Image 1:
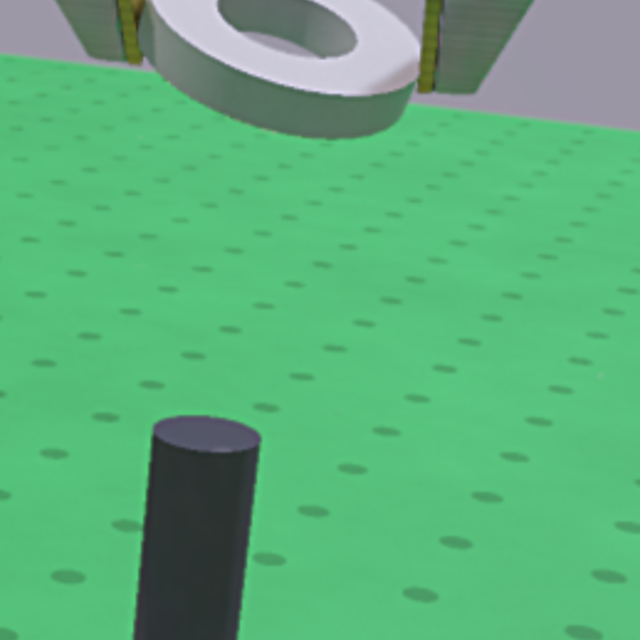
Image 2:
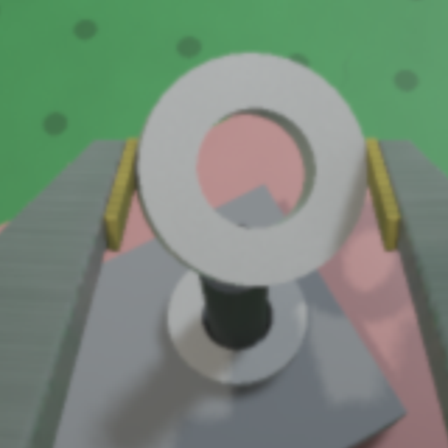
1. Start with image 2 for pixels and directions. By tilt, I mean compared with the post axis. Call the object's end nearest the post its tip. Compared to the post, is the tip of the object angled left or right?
Left.
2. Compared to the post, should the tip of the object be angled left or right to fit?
Right.
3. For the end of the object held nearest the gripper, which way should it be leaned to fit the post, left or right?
left
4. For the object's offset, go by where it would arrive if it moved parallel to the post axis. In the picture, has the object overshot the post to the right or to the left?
It has overshot to the right.
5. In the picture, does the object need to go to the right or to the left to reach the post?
It needs to go to the left.
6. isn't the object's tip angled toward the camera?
no
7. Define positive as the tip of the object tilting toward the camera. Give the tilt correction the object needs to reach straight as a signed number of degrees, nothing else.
16.5
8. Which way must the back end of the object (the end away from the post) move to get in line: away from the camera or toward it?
Away from the camera
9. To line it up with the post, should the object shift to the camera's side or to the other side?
the other side
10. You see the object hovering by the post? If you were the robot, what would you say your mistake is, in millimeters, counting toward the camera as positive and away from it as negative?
+2 mm
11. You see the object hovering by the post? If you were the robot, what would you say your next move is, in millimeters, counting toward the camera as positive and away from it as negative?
-2 mm
